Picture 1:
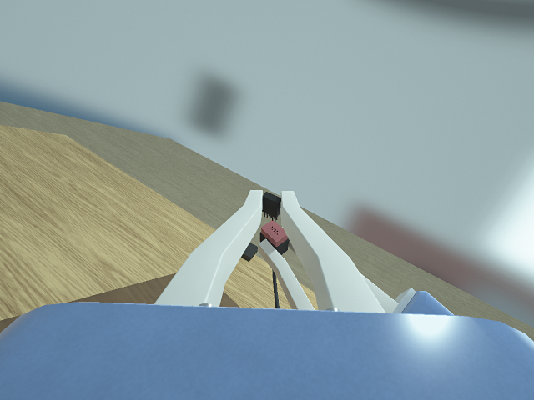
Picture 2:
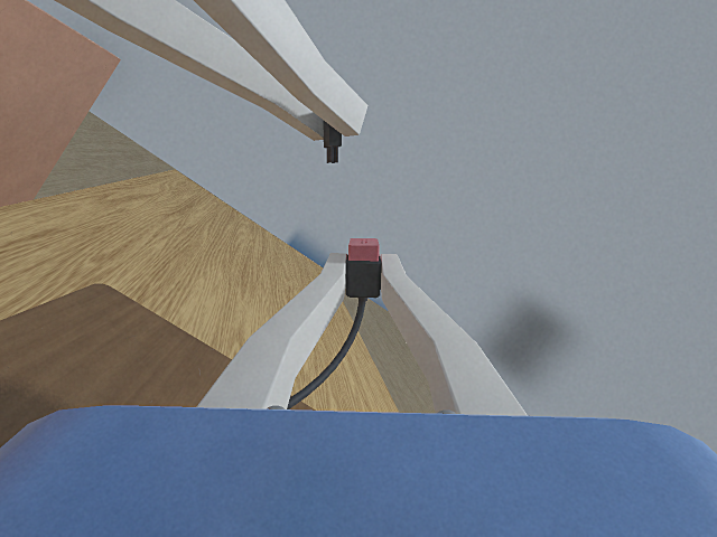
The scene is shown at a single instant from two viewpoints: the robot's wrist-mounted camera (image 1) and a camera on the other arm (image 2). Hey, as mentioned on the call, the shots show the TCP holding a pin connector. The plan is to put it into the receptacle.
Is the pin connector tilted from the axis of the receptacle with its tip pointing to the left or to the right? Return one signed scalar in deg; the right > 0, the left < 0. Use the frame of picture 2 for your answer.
0
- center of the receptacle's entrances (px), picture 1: [274, 230]
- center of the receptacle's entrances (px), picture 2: [364, 241]
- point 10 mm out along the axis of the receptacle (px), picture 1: [274, 224]

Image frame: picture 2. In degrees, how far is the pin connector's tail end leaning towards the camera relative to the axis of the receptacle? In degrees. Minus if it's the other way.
+2
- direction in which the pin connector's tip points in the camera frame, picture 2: [-0.02, 0.96, 0.28]

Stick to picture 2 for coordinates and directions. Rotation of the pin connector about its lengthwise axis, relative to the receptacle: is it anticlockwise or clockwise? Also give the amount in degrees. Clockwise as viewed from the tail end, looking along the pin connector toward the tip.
18 deg anticlockwise
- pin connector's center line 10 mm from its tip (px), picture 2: [332, 141]
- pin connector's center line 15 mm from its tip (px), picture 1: [271, 206]

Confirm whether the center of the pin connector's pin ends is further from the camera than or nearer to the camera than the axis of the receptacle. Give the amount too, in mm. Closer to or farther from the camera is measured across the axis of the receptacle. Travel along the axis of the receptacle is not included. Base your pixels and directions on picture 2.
11 mm nearer

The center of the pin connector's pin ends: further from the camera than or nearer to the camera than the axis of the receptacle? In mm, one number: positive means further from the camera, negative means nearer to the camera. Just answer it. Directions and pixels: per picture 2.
-11
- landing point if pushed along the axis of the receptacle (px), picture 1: [269, 246]
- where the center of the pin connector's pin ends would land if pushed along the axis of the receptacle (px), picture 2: [332, 244]
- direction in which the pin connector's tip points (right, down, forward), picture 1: [-0.03, 0.69, 0.72]

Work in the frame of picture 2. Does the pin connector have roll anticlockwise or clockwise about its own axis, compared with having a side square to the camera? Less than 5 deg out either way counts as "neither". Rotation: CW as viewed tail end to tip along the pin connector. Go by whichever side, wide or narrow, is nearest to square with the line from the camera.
anticlockwise
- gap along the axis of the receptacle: 42 mm
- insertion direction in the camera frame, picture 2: [-0.01, 0.97, 0.25]
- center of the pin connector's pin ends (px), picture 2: [332, 162]
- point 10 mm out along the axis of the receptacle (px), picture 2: [364, 224]

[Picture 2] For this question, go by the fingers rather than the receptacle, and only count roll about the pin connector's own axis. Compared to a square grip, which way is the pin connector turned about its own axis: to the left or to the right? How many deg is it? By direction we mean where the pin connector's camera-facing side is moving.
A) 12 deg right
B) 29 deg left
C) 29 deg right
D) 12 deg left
B
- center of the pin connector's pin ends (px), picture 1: [270, 218]

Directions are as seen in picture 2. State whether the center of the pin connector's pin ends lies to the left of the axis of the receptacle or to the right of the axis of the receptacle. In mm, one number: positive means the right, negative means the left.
-17
